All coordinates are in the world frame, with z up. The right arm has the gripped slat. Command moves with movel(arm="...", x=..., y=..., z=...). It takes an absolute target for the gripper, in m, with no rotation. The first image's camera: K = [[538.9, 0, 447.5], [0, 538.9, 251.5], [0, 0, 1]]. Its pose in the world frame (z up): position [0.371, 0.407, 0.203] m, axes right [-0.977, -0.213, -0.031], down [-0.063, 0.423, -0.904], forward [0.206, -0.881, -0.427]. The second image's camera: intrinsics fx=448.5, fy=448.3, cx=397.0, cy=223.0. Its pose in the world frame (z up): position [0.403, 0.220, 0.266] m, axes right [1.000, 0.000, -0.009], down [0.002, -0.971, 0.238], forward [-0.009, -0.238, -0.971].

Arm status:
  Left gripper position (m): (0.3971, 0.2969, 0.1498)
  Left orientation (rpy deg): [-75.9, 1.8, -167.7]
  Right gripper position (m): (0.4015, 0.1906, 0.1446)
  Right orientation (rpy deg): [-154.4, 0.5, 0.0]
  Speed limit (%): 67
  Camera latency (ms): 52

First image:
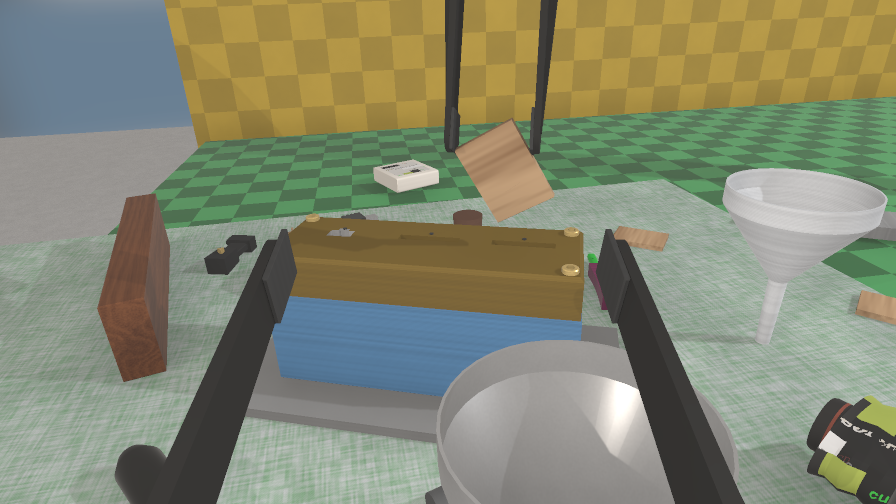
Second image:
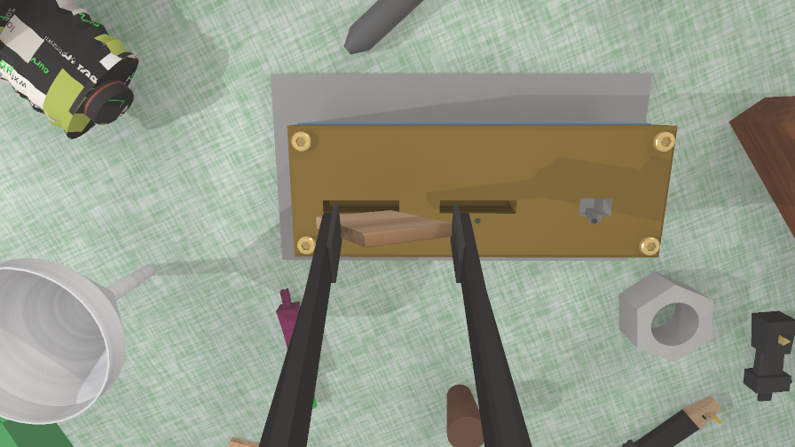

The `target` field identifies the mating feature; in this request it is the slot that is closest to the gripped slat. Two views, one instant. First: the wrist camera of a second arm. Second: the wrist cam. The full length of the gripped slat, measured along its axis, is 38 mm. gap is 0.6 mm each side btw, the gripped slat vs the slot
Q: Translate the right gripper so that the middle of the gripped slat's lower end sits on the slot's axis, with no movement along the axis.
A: movel(arm="right", x=0.4021, y=0.1912, z=0.1446)
